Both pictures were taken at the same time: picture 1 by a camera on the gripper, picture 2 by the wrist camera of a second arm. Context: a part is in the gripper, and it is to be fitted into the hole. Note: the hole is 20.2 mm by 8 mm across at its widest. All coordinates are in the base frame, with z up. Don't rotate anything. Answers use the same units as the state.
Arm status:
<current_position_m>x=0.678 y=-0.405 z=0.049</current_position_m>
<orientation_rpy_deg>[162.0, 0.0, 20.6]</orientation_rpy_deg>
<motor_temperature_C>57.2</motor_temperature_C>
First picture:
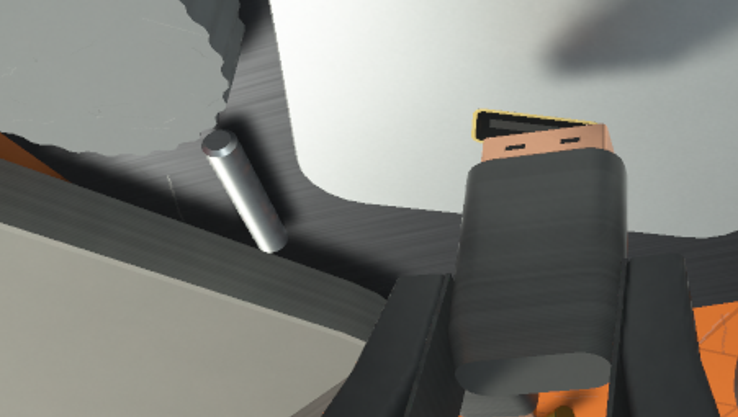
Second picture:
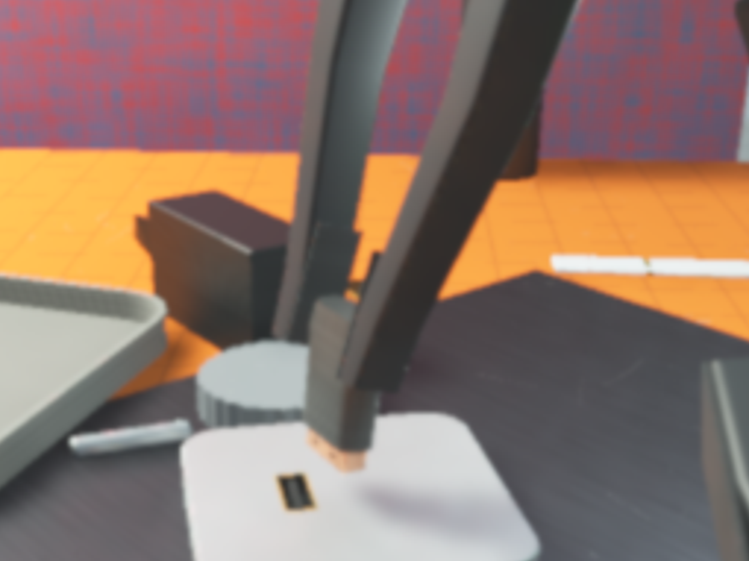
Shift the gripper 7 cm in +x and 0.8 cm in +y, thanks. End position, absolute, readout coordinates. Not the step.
x=0.748 y=-0.397 z=0.049
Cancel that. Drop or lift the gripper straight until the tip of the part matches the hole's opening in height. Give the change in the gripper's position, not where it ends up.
x=0.000 y=0.000 z=-0.010
